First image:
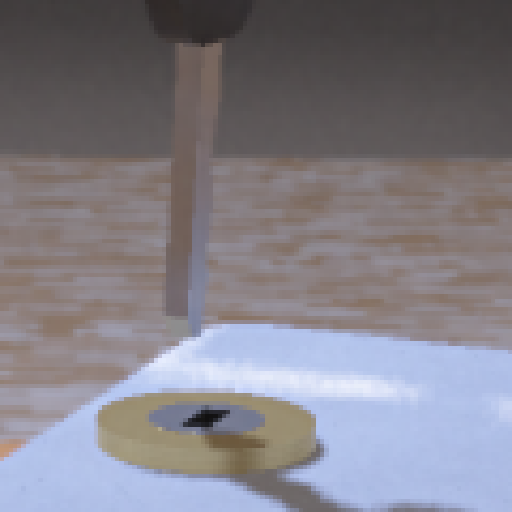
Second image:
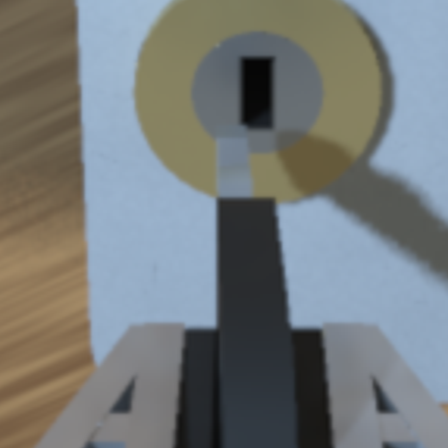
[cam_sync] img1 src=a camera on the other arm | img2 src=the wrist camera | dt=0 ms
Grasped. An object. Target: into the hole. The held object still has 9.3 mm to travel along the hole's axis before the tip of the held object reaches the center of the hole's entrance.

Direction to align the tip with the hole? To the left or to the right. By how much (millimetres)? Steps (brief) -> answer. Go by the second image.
Tip at (230, 136), hole at (257, 93)
Gap along the axis ≈ 9.3 mm
Pushed straight in, it lands at (232, 97)
Its miss has a component of 25.4 px to the left
Scale that way ≈ 9.9 px/mm
Offset = 25.4 / 9.9 = 2.6 mm
Final answer: right, 2.6 mm
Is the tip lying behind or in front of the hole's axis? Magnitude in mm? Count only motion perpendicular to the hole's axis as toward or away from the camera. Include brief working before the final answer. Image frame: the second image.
The second image: tip at (230, 136), hole at (257, 93)
The first image: tip at (185, 336), hole at (206, 418)
Let g be the gap along the axis, d the offset away from the second image's camera, and s the offset to the right in the second image
s ≈ -2.6 mm
In the second image it looks 4.0 mm out along the axis: 0.39 g + 0.92 d + 0.02 s = 4.0
In the first image it looks 9.1 mm out along the axis: 0.96 g - 0.26 d - 0.09 s = 9.1
Solving: g = 9.4 mm, d = 0.4 mm
Final answer: behind, 0.4 mm
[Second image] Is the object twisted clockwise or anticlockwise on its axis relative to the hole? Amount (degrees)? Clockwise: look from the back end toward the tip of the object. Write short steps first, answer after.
Across its tip, its midline runs from (215, 136) to (245, 136)
Matched to the hole, that would run from (215, 136) to (245, 136)
So it's rolled about 0°
Final answer: 0°
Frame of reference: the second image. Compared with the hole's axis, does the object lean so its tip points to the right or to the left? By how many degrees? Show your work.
Tip at (230, 136)
30 mm back along its center line: (241, 306)
If it were straight, that would be at (224, 306)
The difference has a component of 17.5 px to the right
At about 13.55 px/mm, that's 17.5 / 13.55 = 1.3 mm
Its back end leans asin(1.3 / 30) = 2° that way, so its tip points to the left
Final answer: left, 2°
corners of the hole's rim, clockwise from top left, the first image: (179, 425), (203, 408), (232, 411), (209, 429)
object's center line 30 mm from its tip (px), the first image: (200, 64)
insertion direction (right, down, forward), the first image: [-0.04, 0.93, 0.37]
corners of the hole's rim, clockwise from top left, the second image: (240, 56), (274, 56), (274, 130), (240, 130)
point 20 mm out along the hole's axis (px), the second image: (258, 183)
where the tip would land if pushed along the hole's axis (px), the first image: (184, 416)
